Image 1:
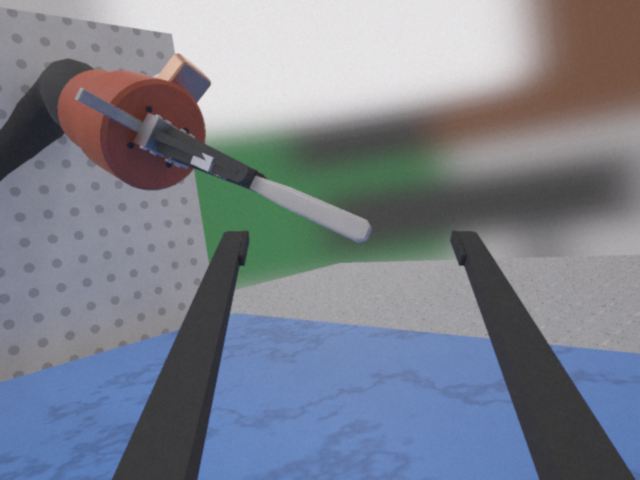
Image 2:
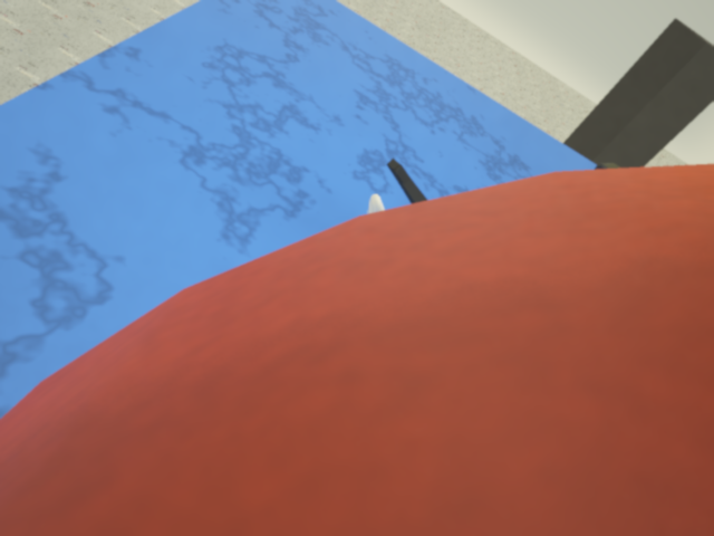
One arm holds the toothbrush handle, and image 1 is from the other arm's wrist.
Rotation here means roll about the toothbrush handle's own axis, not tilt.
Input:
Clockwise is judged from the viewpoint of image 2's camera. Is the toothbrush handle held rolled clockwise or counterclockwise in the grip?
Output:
clockwise
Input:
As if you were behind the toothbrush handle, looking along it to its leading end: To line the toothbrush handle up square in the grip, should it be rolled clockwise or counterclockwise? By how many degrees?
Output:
counterclockwise, 8 degrees
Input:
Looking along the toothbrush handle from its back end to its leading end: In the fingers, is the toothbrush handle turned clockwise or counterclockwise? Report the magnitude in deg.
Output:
clockwise, 8 degrees
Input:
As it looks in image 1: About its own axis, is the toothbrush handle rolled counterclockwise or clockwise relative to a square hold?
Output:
counterclockwise
